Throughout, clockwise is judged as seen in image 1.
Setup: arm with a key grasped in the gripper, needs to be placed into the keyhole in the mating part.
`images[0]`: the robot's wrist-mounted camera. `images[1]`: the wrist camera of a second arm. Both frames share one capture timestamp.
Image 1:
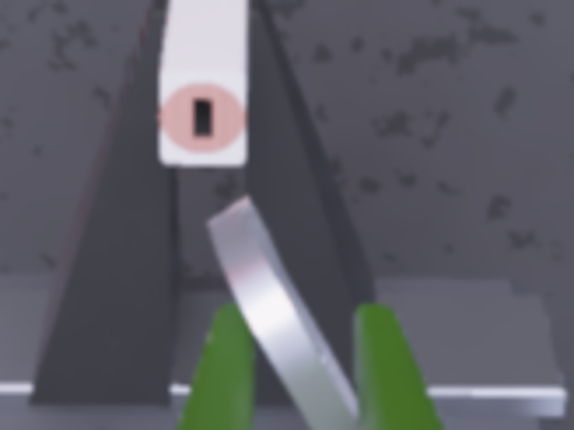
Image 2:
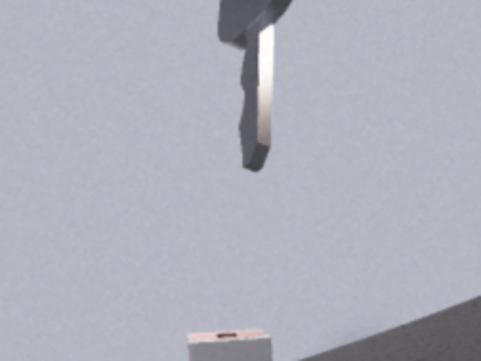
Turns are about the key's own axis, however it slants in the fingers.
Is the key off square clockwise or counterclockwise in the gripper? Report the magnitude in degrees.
30 degrees counterclockwise
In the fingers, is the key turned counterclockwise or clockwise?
counterclockwise
